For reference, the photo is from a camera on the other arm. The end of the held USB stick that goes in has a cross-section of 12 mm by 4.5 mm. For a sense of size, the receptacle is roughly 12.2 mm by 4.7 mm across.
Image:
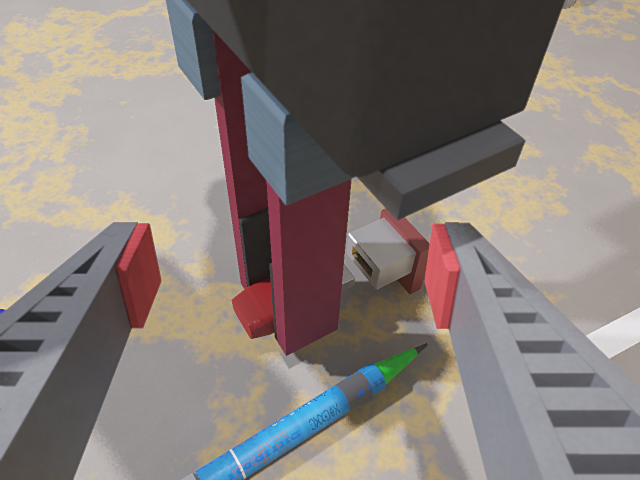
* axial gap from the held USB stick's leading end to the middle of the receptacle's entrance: 6.9 mm
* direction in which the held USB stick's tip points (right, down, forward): [0.86, -0.38, 0.35]
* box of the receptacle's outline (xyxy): [351, 245, 372, 278]
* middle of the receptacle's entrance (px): (361, 261)
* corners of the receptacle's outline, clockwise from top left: (352, 245), (372, 269), (371, 278), (351, 254)
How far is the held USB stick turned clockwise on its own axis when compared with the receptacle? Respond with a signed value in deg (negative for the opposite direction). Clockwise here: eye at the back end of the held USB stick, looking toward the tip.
0
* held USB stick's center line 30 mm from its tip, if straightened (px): (267, 306)
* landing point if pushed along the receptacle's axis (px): (361, 261)
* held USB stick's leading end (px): (345, 269)
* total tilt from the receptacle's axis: 0°
